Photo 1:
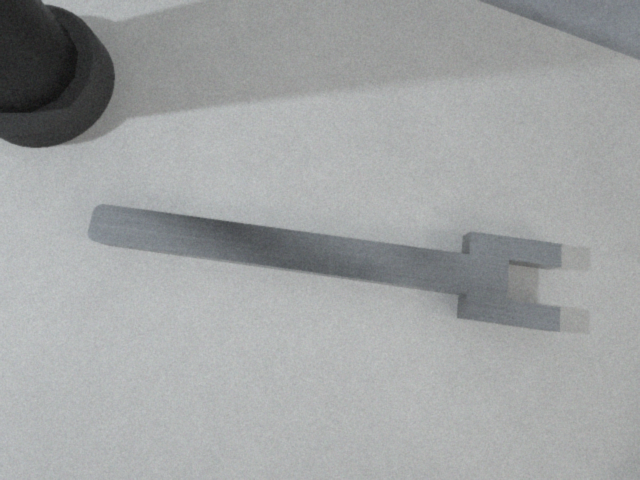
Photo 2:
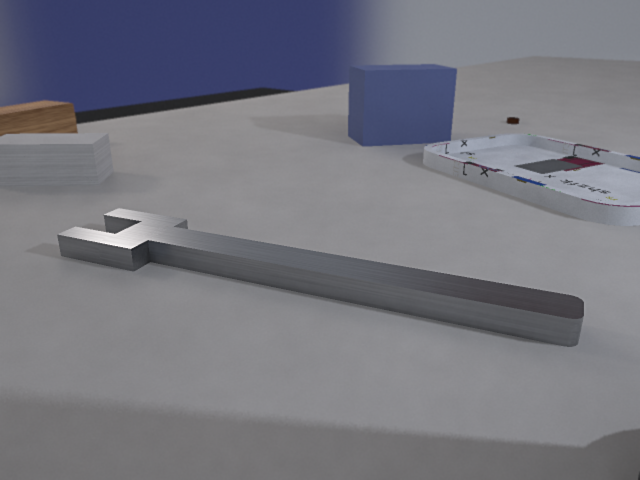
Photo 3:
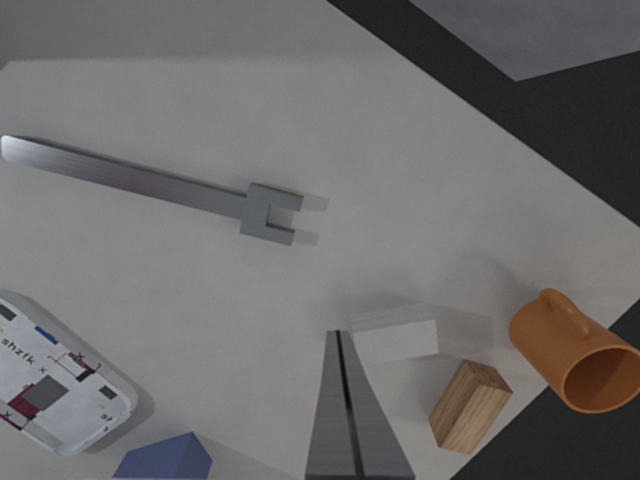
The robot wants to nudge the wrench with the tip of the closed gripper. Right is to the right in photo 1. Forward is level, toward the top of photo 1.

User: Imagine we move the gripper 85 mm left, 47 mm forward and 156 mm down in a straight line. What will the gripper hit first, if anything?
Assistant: Nothing
